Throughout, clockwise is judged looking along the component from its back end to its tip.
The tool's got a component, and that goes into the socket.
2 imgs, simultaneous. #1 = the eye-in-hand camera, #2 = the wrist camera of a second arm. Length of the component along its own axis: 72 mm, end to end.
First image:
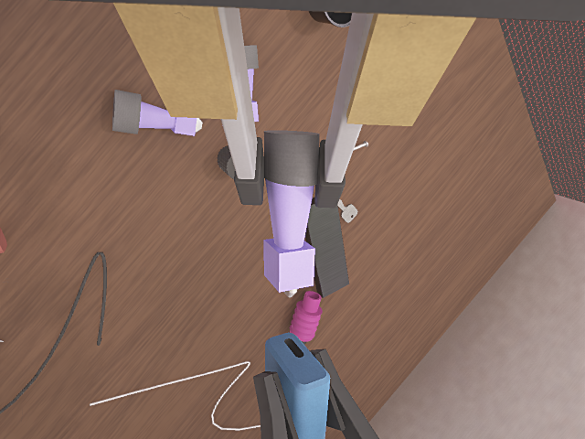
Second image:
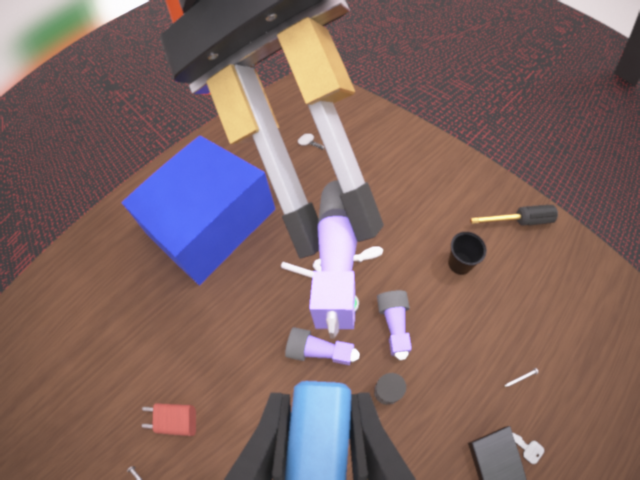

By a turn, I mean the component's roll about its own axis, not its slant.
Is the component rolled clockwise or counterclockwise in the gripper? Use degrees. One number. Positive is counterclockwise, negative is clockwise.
24
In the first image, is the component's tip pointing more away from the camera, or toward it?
Away
